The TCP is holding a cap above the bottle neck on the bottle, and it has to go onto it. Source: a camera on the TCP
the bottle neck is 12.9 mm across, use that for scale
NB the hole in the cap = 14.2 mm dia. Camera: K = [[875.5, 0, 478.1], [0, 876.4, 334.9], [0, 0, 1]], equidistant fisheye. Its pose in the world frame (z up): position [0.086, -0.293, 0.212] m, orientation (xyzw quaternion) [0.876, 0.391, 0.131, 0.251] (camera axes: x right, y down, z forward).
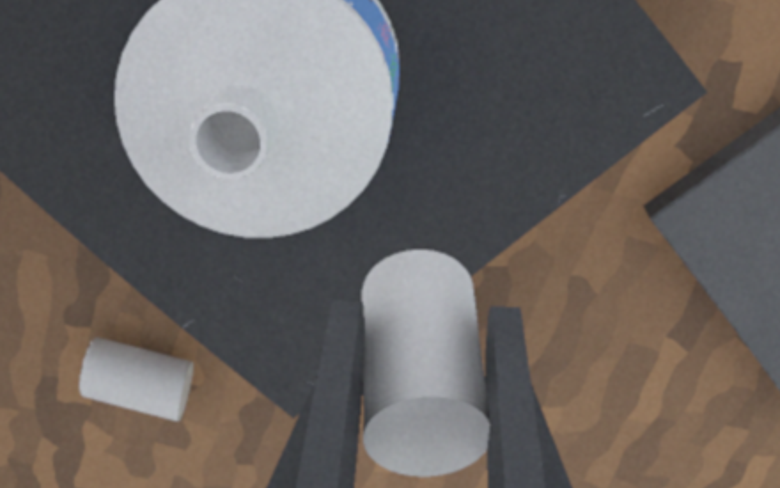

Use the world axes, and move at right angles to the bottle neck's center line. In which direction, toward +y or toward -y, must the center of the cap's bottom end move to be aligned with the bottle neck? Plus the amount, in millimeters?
-y, 4.7 mm
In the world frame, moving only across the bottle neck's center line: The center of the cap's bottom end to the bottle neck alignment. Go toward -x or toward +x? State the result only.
-x
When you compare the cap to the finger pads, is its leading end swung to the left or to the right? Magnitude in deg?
Left, 4°
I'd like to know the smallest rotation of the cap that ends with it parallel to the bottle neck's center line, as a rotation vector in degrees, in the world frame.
[-6, -12, 0]
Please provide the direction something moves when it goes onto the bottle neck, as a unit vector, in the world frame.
[0.00, 0.00, -1.00]
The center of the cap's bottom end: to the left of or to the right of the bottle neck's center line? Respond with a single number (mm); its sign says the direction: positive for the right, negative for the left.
35.9
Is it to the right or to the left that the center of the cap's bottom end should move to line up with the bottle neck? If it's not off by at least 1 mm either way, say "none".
Left
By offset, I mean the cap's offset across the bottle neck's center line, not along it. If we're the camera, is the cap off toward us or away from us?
away from us
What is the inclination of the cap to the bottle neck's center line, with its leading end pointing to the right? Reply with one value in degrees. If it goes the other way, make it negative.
-7
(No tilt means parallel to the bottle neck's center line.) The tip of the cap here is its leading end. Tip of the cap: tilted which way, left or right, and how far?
7° to the left
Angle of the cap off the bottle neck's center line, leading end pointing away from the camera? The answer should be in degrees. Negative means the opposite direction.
-11
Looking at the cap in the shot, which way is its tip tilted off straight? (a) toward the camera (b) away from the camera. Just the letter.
a
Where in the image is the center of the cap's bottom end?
[417, 291]
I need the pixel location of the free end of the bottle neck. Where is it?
[228, 142]
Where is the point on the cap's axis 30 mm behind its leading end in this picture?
[427, 435]
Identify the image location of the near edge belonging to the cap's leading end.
[435, 250]
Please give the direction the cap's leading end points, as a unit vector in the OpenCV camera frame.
[-0.09, -0.71, 0.70]
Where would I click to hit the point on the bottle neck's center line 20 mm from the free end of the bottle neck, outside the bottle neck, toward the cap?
[195, 194]
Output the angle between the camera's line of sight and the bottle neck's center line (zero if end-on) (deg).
24°
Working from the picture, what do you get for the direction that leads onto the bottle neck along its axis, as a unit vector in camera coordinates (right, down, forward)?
[-0.03, -0.54, 0.84]
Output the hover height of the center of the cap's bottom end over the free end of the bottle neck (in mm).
2.9 mm
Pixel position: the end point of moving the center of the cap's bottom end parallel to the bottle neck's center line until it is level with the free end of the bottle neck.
[418, 282]
